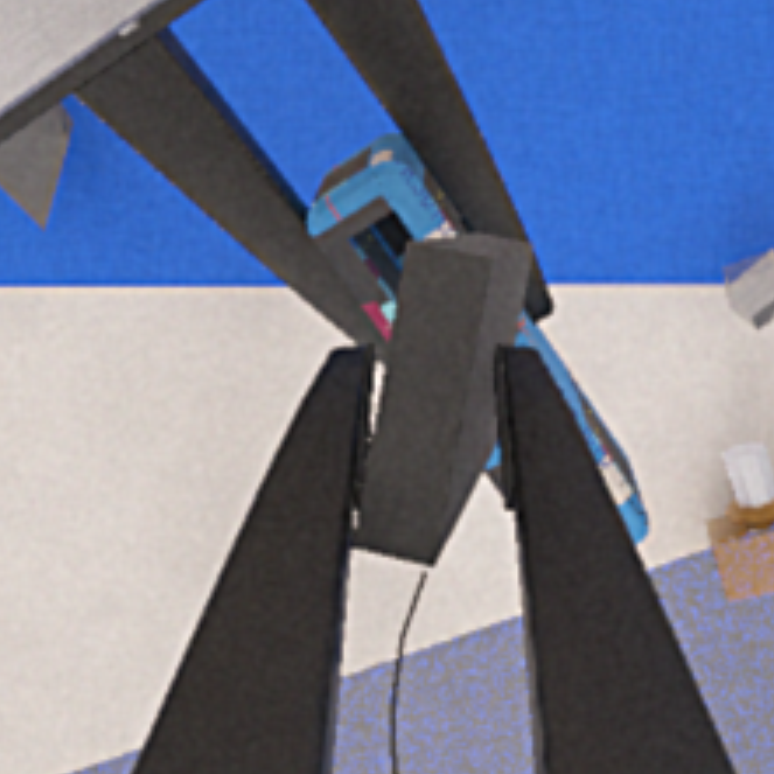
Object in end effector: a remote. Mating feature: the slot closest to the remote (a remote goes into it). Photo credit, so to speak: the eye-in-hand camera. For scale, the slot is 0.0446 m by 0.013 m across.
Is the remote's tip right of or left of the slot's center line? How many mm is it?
Right, 13.0 mm
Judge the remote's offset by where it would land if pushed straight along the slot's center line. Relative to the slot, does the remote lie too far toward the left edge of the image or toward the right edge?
It lies too far toward the right edge.
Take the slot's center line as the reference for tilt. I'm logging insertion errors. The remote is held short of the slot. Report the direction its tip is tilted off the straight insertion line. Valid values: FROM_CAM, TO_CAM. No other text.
FROM_CAM
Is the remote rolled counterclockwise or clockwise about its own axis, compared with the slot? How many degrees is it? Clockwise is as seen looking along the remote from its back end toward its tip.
Clockwise, 43°
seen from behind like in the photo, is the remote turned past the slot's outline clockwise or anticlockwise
clockwise
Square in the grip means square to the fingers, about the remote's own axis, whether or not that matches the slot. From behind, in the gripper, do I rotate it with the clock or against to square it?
against
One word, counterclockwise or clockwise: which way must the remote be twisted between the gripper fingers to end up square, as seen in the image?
counterclockwise
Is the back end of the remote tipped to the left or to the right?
left
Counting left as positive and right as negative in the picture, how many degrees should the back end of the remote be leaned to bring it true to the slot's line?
-8°
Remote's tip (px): (486, 341)
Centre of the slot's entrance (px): (425, 300)
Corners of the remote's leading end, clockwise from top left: (477, 233), (534, 243), (495, 449), (439, 437)
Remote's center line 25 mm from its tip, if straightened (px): (492, 393)
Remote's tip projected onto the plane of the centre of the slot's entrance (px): (481, 294)
